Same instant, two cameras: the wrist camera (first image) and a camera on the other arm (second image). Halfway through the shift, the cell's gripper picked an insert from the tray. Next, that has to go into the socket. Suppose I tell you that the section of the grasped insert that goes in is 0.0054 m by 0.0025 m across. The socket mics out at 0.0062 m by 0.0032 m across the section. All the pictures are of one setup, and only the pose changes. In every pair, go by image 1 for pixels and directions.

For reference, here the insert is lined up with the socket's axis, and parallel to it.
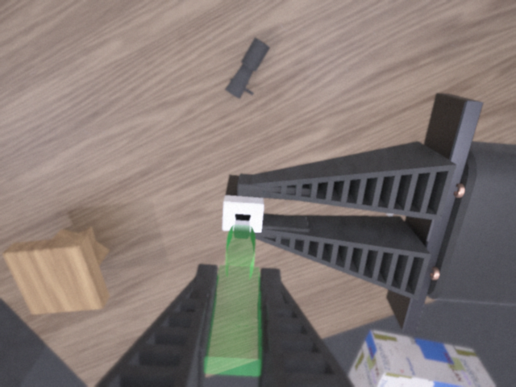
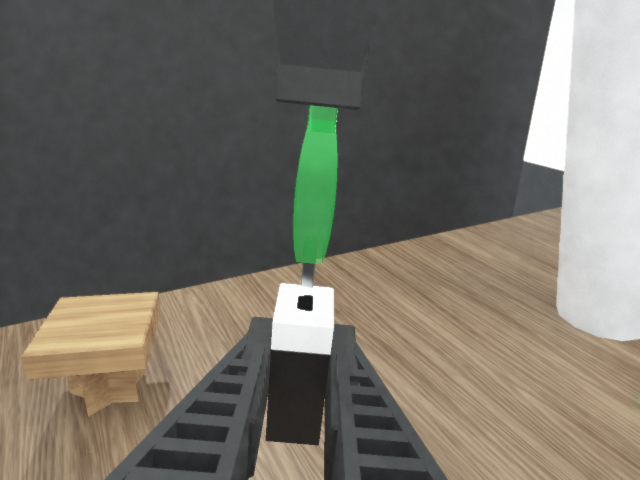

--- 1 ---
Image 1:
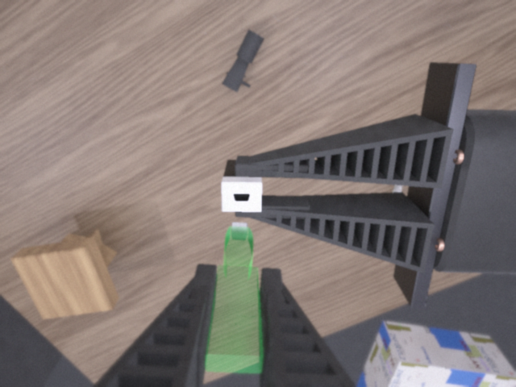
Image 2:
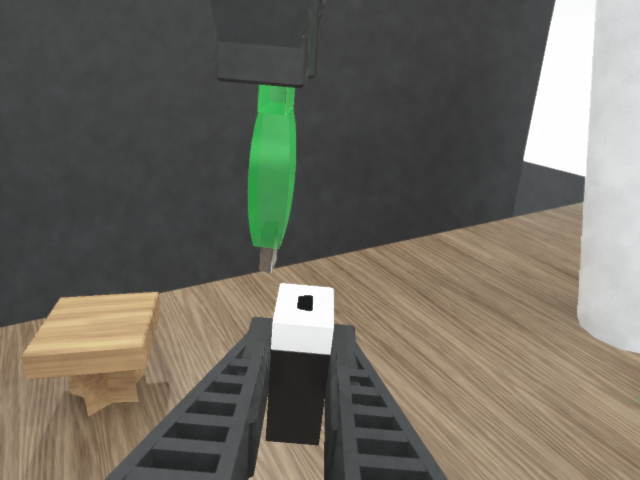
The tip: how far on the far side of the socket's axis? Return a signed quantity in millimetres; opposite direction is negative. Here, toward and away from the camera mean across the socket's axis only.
7.9

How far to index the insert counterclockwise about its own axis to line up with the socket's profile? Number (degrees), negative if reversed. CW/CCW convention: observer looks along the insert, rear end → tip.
3

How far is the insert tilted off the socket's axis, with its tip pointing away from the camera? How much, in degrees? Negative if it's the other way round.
0

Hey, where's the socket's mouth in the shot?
(241, 197)

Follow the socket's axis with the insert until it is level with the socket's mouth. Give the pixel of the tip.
(240, 217)

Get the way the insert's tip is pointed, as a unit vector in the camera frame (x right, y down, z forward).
[-0.03, -0.34, 0.94]

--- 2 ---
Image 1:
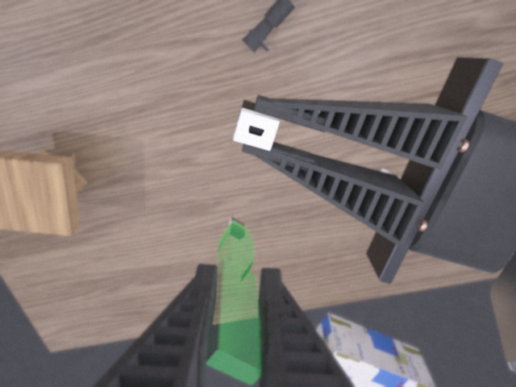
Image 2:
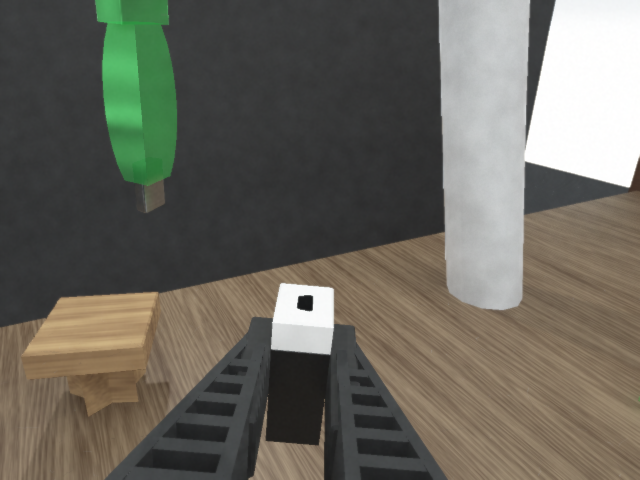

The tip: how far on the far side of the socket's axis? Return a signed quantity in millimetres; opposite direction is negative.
28.8

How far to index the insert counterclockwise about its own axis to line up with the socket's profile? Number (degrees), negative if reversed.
18

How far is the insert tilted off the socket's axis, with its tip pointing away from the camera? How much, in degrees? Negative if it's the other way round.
-1

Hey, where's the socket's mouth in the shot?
(256, 131)

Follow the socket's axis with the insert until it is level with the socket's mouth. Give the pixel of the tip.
(238, 202)

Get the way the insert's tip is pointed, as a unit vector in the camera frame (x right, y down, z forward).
[-0.05, -0.38, 0.92]
